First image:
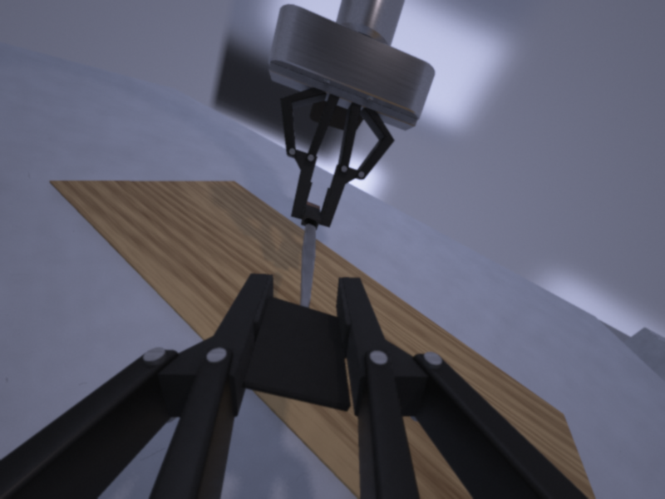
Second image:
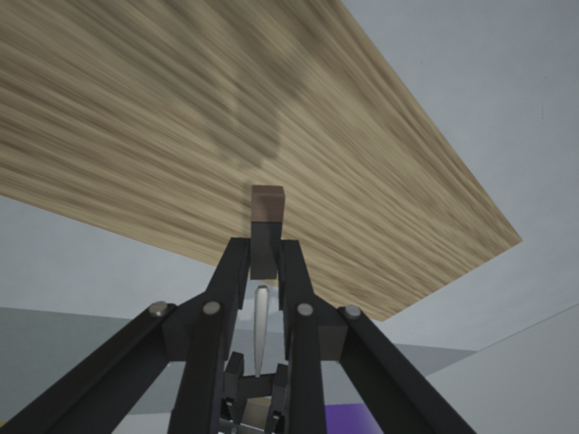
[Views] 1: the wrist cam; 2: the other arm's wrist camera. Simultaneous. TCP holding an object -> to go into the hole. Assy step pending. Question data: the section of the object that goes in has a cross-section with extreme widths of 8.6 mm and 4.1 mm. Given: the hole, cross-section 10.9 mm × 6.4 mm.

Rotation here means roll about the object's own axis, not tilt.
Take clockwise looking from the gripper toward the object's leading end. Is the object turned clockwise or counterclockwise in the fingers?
clockwise
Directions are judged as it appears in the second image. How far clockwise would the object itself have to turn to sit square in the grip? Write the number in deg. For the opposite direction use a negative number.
+18
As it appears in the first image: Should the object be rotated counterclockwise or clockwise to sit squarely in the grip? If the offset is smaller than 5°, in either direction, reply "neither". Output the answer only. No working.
counterclockwise
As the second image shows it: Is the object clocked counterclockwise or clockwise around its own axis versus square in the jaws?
counterclockwise
